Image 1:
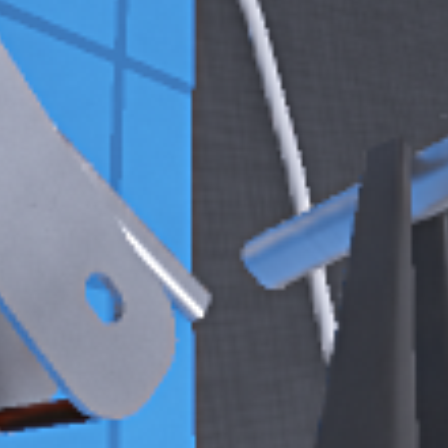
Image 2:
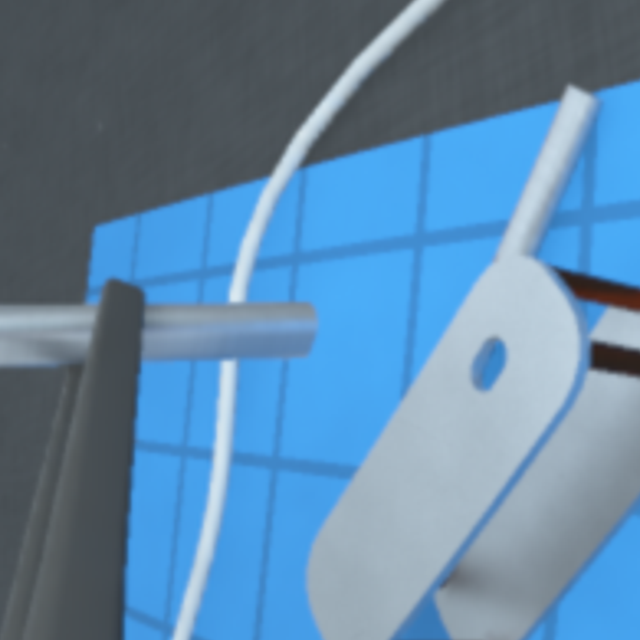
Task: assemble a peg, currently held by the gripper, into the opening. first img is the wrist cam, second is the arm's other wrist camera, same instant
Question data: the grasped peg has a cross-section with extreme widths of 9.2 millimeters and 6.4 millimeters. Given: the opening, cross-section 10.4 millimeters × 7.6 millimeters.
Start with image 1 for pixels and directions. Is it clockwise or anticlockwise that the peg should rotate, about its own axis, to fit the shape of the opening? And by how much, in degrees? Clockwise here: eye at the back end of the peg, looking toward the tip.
clockwise, 1.8 degrees

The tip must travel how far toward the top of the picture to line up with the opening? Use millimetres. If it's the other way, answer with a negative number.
0.9

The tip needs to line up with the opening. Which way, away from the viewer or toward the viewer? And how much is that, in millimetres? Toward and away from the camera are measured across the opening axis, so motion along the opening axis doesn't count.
toward, 0.5 mm

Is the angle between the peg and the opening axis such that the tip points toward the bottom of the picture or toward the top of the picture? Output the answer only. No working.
down

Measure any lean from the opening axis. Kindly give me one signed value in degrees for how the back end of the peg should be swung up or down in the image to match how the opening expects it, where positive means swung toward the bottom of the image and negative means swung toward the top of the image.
+9.2°

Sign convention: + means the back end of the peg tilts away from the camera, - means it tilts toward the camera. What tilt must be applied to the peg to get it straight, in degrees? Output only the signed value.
+5.6

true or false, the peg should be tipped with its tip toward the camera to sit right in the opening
true

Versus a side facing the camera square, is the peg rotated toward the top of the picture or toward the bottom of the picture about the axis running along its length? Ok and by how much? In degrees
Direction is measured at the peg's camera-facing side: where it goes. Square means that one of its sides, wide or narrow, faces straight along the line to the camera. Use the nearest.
down, 22.5 degrees
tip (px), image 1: (262, 264)
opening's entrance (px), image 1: (104, 298)
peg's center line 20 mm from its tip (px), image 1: (349, 221)
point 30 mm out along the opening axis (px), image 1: (225, 268)
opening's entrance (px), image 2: (488, 364)
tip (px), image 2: (306, 330)
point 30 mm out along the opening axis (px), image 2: (344, 341)
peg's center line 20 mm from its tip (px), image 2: (183, 332)
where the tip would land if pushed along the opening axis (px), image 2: (491, 360)
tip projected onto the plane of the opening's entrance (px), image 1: (107, 302)

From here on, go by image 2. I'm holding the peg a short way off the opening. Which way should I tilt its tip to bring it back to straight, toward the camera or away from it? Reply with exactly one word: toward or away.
away

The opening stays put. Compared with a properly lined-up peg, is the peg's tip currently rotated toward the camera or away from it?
The tip is rotated 5.9° toward the camera.

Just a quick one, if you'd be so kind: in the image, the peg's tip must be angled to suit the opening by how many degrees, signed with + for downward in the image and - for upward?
+9.0°
